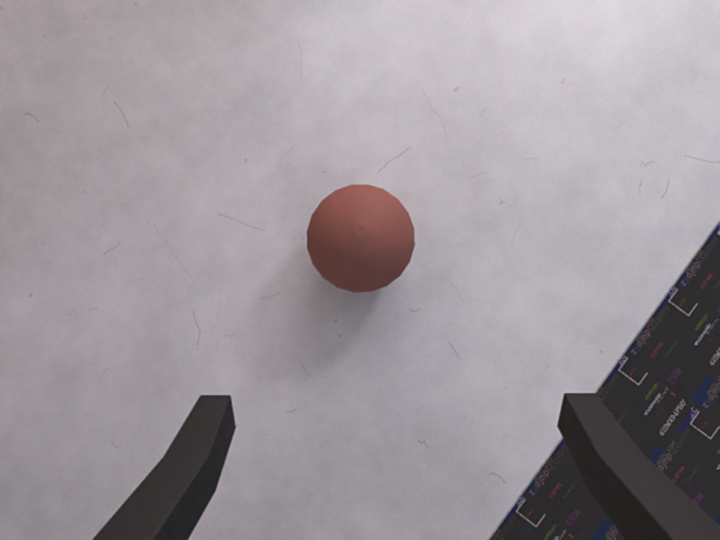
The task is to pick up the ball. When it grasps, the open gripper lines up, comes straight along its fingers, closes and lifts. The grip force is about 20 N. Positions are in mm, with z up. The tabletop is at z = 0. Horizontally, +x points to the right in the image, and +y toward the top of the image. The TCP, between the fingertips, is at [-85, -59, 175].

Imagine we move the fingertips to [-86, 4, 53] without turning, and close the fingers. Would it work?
No.

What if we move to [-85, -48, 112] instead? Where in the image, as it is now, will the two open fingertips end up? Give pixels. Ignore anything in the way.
[280, 341] and [489, 340]

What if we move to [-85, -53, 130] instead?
[271, 361] and [504, 359]

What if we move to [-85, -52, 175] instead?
[234, 379] and [559, 377]

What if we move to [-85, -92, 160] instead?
[248, 529] and [542, 528]

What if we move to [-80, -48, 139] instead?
[283, 348] and [529, 347]

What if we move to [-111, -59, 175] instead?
[119, 411] and [445, 409]

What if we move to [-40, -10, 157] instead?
[419, 216] and [695, 213]

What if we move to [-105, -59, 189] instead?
[117, 425] and [485, 424]
